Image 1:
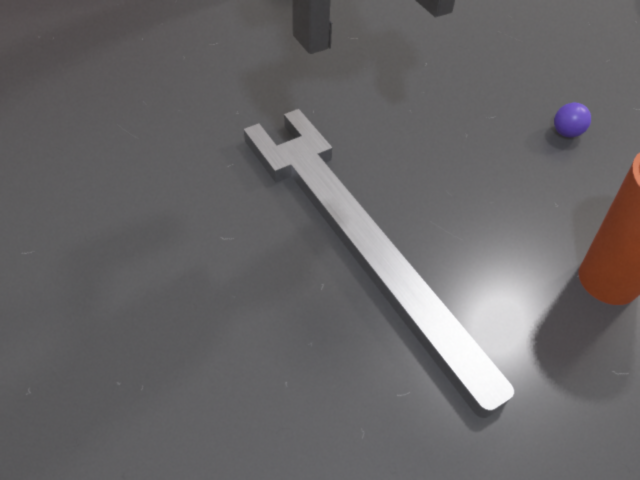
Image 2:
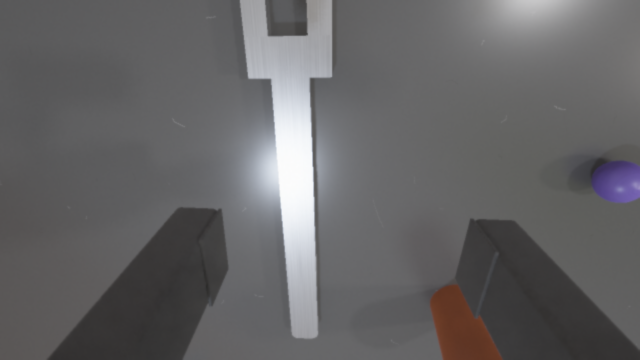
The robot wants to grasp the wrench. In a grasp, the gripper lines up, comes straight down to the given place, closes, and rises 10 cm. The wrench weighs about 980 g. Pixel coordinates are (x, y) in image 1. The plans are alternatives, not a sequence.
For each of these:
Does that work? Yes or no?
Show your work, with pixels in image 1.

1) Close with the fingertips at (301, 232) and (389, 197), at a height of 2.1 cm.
Way in: clear.
Between the pads: nothing. They close 0.6 cm short of it.
Answer: No

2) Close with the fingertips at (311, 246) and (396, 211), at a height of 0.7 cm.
Way in: clear.
The fingers overlap it by 0.8 cm from their tips.
Width at the pads: 2.5 cm
Once gripped, the pads press on it head-on.
Weight: about 980 g
Center of mass: (355, 228), 0.1 cm horizontally from the middle of where it's gripped
The pads can hold that.
Answer: Yes

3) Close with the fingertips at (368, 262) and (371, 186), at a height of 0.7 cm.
Way in: a finger hits the wrench at (377, 273).
Answer: No

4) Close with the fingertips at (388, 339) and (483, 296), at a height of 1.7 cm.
Way in: clear.
Between the pads: nothing. They close 0.2 cm short of it.
Answer: No

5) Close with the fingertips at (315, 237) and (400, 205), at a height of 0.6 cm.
Way in: clear.
The fingers overlap it by 0.9 cm from their tips.
Width at the pads: 2.5 cm
Once gripped, the pads press on it head-on.
Weight: about 980 g
Center of mass: (355, 228), 0.6 cm horizontally from the middle of where it's gripped
The pads can hold that.
Answer: Yes

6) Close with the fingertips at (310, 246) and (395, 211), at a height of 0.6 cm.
Way in: clear.
The fingers overlap it by 0.9 cm from their tips.
Width at the pads: 2.5 cm
Once gripped, the pads press on it head-on.
Weight: about 980 g
Center of mass: (355, 228), 0.2 cm horizontally from the middle of where it's gripped
The pads can hold that.
Answer: Yes
